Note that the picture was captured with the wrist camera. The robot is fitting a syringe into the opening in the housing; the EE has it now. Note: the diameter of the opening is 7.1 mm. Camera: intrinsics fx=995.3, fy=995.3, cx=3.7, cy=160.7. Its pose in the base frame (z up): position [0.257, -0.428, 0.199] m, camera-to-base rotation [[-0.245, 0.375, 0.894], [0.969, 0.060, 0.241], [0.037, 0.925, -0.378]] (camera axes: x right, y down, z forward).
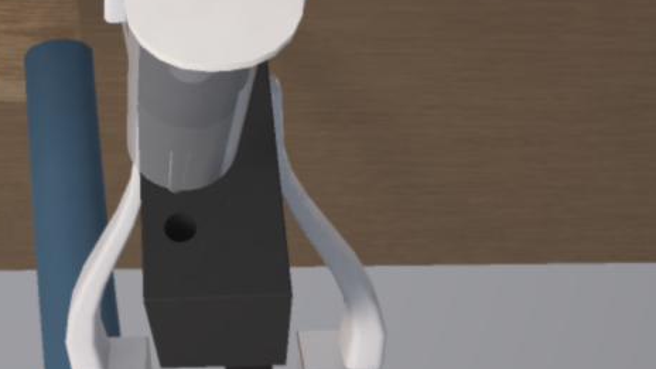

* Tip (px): (175, 186)
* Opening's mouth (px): (180, 227)
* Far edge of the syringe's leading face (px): (175, 179)
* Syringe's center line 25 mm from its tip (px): (183, 131)
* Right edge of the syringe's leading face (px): (183, 185)
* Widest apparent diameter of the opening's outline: 33 px
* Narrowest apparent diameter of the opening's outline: 29 px
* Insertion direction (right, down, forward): [0.21, 0.48, 0.85]
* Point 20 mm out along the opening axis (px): (174, 185)
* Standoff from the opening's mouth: 15.6 mm
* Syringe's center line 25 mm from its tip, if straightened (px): (167, 123)
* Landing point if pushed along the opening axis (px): (180, 219)
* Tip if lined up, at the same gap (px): (175, 195)

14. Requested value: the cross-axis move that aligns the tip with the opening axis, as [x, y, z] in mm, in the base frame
[-0.1, -0.3, 2.0]

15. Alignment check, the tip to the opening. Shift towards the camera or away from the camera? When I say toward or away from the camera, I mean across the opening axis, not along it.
Towards

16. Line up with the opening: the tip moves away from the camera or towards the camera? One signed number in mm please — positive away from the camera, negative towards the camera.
-2.0

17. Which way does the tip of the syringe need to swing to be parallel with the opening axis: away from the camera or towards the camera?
Towards

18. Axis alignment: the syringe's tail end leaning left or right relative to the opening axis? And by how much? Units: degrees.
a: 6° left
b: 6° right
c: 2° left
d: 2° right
b

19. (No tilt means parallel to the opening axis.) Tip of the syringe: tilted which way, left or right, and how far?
6° to the left

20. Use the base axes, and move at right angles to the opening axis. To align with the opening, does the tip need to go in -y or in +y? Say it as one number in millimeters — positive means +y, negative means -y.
-0.3

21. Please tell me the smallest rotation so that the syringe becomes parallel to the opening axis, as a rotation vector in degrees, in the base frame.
[1, -4, 6]

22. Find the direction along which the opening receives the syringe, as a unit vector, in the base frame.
[0.89, 0.44, 0.13]
